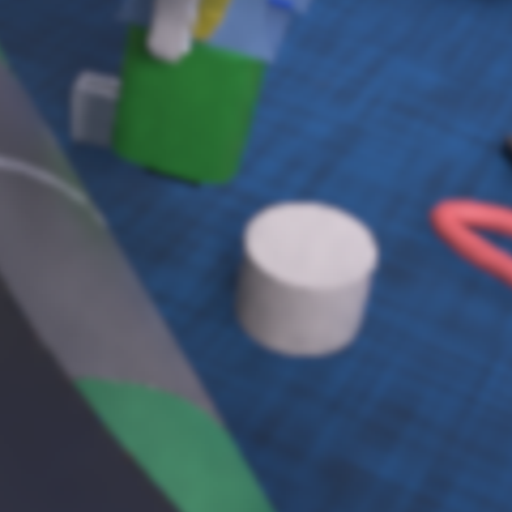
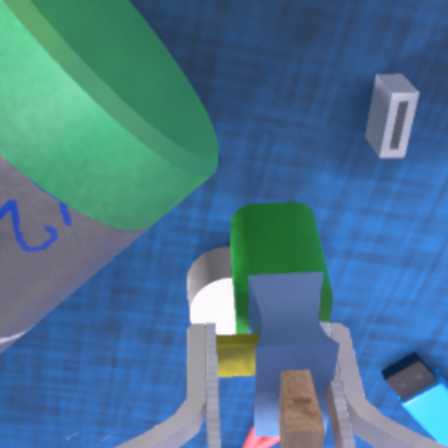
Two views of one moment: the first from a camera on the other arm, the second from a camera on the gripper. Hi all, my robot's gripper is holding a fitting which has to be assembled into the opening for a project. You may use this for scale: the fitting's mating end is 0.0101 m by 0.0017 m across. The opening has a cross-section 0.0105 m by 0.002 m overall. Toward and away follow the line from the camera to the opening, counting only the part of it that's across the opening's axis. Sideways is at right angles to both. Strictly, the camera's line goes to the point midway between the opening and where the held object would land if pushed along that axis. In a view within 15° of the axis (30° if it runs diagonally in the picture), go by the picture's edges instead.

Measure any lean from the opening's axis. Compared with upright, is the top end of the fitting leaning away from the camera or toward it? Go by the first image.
toward
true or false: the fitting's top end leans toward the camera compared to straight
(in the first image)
true
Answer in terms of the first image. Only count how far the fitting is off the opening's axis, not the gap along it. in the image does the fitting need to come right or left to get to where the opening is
left
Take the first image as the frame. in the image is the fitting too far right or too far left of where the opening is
too far right
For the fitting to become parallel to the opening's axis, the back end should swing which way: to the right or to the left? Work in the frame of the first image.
left
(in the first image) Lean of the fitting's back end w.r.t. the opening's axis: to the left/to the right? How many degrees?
4 deg right
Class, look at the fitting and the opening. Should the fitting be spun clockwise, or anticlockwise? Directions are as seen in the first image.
clockwise
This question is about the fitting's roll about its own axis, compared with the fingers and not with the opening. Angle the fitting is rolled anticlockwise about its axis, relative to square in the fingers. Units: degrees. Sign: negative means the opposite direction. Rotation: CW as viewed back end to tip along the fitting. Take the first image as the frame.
4
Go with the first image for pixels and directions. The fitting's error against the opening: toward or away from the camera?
Toward
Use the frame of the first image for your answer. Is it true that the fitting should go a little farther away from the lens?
Yes
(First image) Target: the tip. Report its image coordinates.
[172, 177]
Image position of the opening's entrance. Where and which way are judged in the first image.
[113, 88]
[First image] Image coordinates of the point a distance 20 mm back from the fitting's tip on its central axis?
[191, 82]
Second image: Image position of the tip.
[268, 221]
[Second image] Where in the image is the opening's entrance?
[398, 126]
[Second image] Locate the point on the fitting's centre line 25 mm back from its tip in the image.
[279, 296]
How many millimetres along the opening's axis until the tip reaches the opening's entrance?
3 mm
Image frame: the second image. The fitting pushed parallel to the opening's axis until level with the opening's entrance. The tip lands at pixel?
[266, 214]
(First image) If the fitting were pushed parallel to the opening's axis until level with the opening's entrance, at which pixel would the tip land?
[170, 192]
